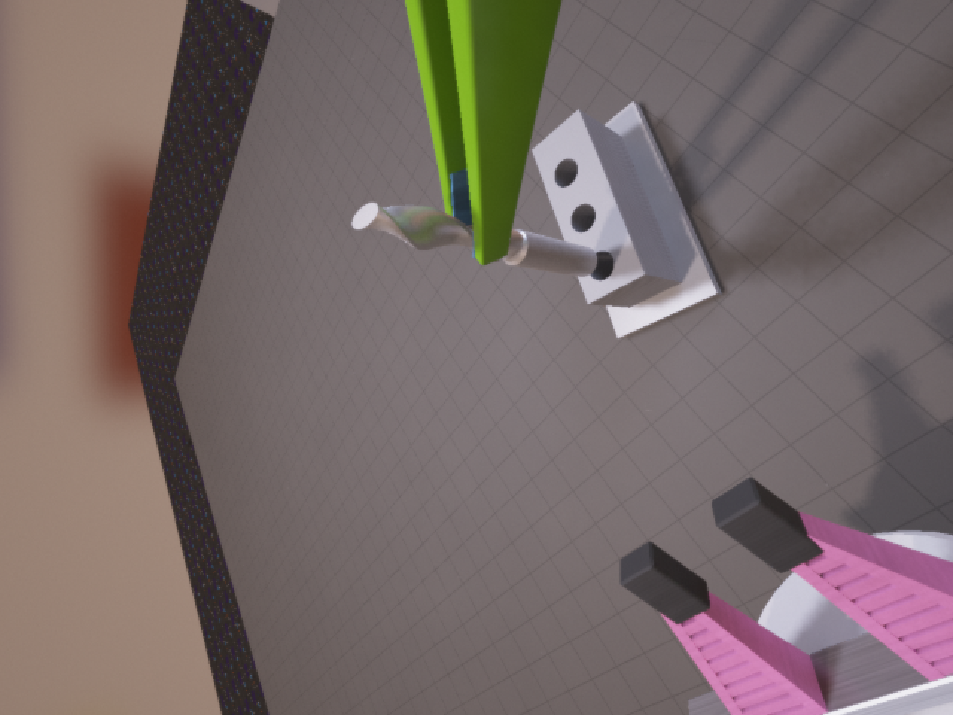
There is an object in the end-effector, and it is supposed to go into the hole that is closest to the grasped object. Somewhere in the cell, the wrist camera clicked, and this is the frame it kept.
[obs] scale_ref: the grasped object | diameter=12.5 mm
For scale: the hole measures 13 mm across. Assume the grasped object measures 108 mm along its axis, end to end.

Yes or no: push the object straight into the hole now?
Yes. It's lined up and straight, so guide it straight in.
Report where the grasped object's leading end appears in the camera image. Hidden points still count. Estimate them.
[585, 262]
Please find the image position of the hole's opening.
[601, 265]
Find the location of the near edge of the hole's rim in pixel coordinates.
[613, 268]
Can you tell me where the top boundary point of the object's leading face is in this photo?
[588, 250]
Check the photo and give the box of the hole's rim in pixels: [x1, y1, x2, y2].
[588, 250, 614, 280]
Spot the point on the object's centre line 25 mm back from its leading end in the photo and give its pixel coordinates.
[550, 255]
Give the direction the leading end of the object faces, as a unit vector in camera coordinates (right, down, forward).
[0.70, -0.03, 0.72]
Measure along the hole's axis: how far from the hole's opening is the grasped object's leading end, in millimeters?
13 mm
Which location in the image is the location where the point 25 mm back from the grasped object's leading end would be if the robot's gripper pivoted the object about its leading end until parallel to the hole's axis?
[550, 255]
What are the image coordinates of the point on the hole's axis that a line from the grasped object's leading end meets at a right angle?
[585, 262]
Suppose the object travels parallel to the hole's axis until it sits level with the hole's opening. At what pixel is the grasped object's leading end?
[600, 265]
